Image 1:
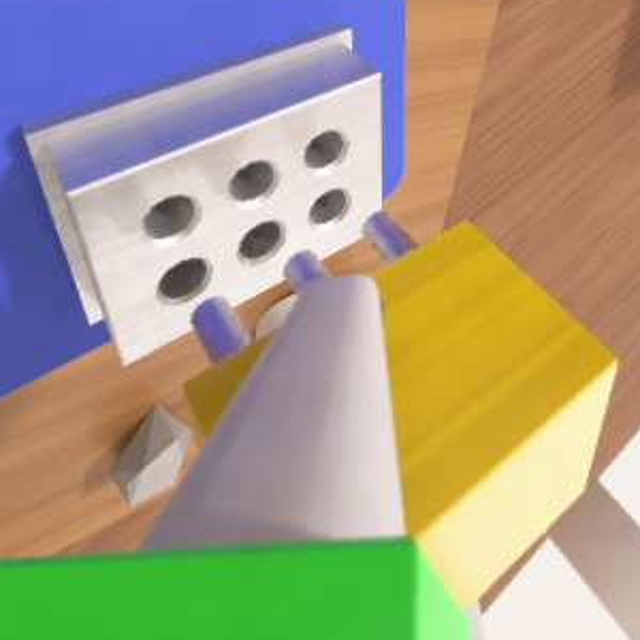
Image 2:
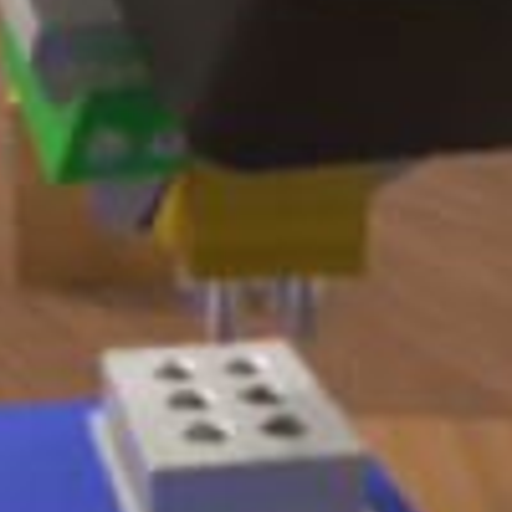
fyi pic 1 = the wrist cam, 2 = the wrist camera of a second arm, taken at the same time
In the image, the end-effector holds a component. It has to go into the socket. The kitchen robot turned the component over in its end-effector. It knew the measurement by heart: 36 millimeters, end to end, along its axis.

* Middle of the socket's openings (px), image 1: (258,214)
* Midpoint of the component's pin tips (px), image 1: (301,296)
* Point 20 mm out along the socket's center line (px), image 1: (325,307)
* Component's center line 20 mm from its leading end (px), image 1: (385,415)
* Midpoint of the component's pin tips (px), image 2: (244,309)
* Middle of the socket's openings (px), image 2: (225,396)
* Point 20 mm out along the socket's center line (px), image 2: (229,277)
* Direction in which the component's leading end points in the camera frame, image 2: [0.00, 0.87, 0.49]
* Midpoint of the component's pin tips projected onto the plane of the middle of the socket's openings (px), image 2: (241,397)
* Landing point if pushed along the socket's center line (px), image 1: (254,228)
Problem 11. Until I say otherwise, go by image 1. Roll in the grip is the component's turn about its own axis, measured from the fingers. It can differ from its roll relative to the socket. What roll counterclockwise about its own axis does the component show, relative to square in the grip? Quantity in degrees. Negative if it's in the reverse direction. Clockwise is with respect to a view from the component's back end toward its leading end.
-16
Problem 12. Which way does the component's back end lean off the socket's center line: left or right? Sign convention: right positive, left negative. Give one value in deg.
0
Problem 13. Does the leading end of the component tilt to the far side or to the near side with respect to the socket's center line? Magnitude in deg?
0°
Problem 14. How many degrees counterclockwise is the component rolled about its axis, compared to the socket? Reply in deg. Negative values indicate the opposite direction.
0
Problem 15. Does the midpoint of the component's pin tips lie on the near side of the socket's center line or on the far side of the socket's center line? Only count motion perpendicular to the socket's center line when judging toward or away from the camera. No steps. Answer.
Far side
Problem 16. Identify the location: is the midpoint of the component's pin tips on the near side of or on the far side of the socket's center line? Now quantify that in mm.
2.0 mm to the far side
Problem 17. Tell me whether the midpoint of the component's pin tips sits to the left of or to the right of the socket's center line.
Left
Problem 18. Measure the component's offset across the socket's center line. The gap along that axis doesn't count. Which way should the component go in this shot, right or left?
It should go right.
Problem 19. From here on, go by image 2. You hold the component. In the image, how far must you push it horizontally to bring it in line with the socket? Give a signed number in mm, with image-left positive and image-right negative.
+2.5 mm
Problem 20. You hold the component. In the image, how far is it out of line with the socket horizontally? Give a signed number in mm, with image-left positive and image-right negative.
-2.5 mm
